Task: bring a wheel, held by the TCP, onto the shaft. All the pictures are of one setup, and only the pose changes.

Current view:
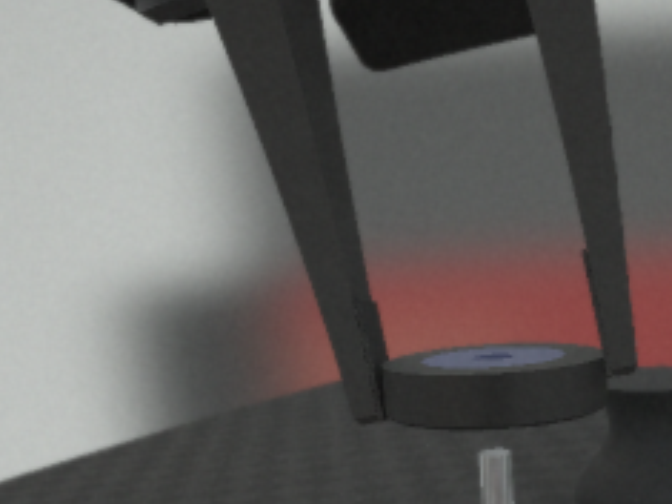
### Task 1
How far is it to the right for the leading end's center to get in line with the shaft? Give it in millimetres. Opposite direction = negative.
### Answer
-1
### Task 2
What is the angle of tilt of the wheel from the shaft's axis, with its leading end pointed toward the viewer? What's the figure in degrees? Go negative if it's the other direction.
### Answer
1
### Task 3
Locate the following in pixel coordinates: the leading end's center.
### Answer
[496, 407]
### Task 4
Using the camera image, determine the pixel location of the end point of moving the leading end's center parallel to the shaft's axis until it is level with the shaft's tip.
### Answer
[500, 456]

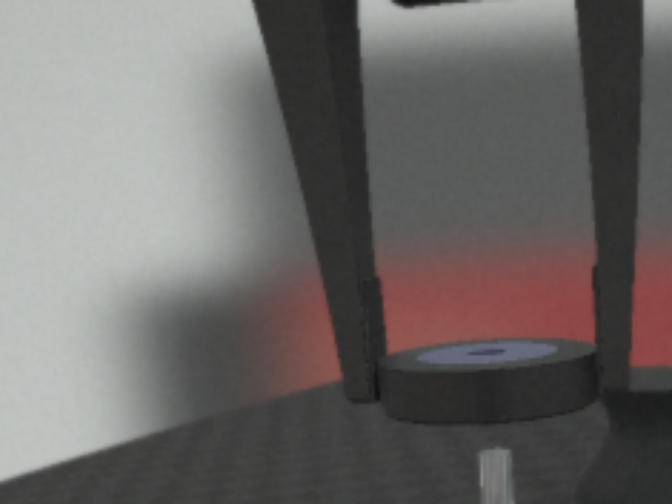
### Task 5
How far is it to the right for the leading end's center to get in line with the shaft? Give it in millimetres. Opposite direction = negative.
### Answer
0
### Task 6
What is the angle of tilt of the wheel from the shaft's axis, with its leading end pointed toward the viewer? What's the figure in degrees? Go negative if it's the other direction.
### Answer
0
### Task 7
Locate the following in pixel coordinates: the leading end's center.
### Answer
[490, 402]
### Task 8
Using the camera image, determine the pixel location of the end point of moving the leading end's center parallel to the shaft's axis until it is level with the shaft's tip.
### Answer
[493, 452]

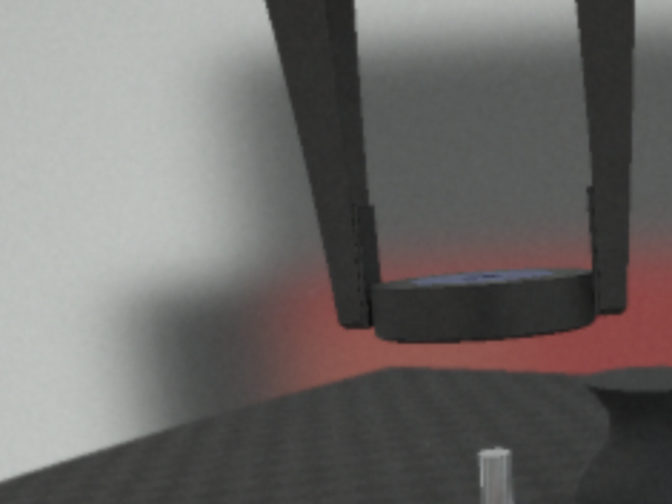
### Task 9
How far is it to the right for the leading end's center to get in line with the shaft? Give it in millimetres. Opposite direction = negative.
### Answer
0
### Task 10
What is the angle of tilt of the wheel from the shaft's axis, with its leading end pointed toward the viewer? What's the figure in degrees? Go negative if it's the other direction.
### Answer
0
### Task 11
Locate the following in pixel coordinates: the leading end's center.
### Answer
[485, 327]
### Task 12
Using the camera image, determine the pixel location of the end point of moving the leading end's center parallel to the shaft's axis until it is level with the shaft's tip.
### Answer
[494, 452]

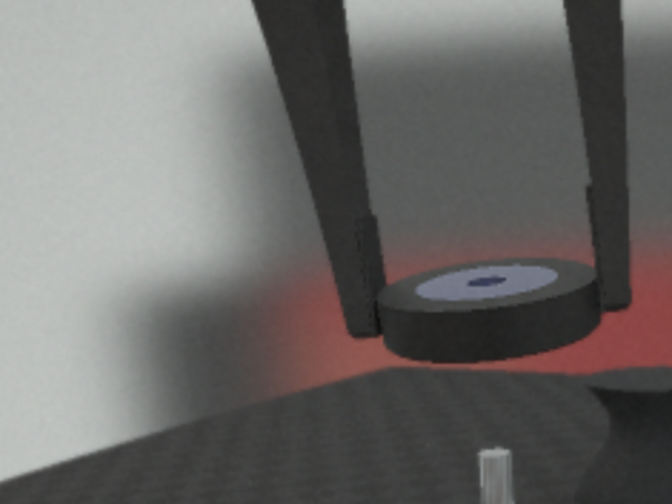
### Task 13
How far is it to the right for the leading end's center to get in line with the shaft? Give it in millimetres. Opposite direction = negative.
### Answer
-1
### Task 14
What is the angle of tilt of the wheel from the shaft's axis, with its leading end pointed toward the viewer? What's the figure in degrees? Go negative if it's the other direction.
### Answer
-9
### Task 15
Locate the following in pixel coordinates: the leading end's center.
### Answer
[492, 330]
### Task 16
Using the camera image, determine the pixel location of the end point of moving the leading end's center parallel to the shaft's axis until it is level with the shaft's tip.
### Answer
[501, 448]

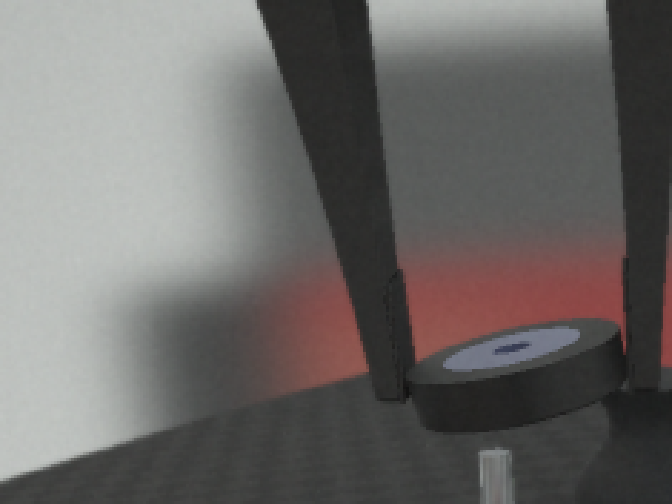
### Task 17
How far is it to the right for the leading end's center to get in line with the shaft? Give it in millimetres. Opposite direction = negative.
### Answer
-7
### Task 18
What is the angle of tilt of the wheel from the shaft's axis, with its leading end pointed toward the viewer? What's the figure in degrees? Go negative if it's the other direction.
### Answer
-4
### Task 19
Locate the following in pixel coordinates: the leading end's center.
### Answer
[523, 396]
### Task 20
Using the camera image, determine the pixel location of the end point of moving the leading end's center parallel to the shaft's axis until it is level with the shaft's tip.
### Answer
[526, 448]

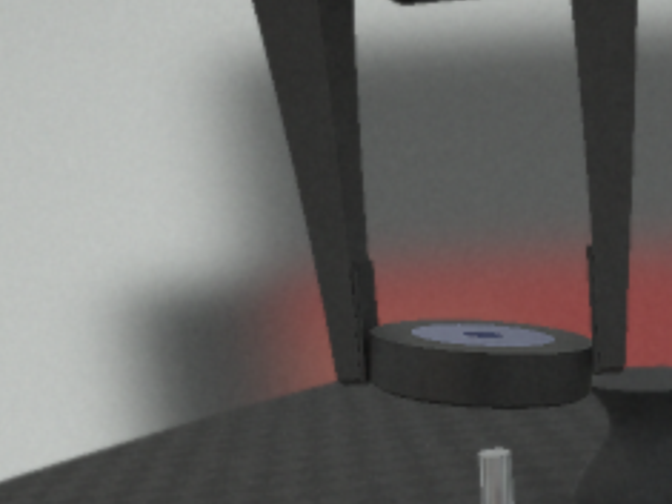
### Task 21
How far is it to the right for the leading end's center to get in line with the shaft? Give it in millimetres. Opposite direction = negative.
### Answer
2
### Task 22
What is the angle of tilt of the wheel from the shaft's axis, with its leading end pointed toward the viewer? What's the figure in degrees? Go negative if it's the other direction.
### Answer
-2
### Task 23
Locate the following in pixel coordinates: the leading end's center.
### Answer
[480, 385]
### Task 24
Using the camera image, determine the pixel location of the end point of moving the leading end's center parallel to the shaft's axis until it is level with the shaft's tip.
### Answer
[485, 454]

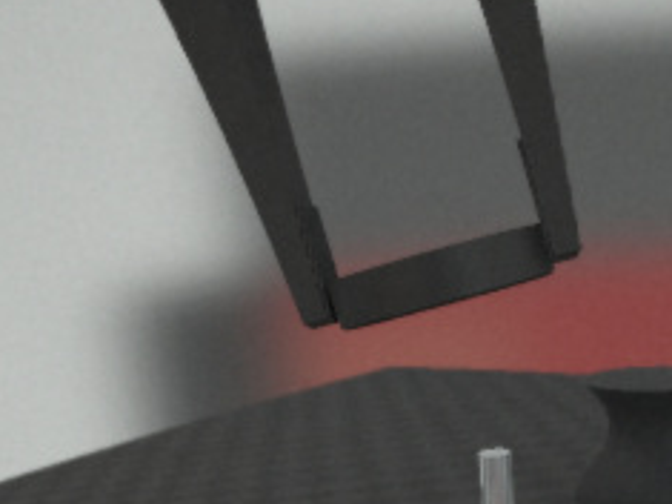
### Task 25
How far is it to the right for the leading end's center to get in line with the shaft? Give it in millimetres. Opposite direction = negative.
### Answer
7
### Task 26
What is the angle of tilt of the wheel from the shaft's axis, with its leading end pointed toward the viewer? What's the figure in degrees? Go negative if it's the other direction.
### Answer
3
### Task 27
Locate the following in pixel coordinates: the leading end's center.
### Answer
[448, 300]
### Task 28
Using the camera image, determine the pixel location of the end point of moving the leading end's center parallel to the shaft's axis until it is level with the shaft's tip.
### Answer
[460, 453]
